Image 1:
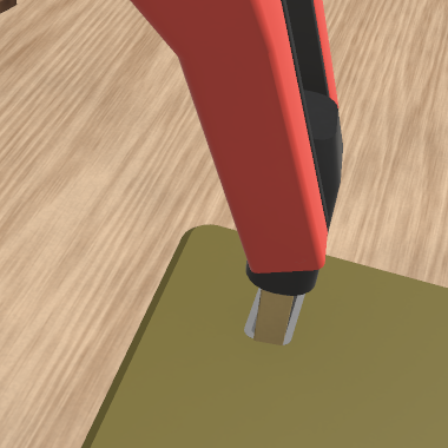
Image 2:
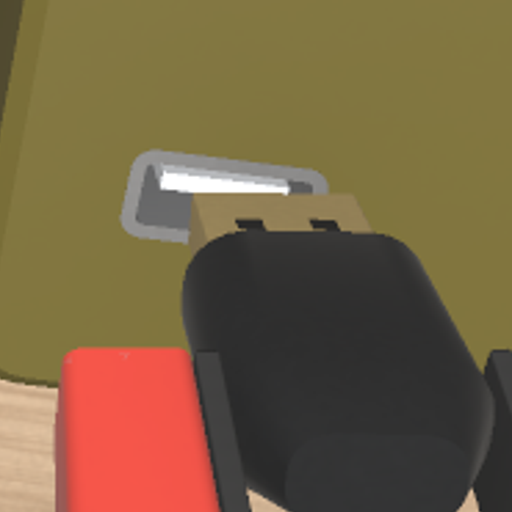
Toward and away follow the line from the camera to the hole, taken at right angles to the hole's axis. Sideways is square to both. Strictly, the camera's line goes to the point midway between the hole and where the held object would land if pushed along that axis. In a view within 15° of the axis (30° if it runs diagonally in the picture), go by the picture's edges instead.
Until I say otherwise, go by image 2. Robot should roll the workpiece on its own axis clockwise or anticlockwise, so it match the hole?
clockwise
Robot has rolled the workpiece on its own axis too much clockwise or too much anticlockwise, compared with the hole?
anticlockwise
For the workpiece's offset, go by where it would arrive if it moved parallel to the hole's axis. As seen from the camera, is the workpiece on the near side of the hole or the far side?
far
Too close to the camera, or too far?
Too far.
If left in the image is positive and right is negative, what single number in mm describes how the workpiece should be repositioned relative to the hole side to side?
+2.8 mm
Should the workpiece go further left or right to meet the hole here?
left
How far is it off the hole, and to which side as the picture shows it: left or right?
2.8 mm to the right
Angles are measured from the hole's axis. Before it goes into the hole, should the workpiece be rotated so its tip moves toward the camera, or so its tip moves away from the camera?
It should be rotated so its tip moves toward the camera.
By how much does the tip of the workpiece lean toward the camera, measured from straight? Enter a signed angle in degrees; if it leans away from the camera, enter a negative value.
-2°
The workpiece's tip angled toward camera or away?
away
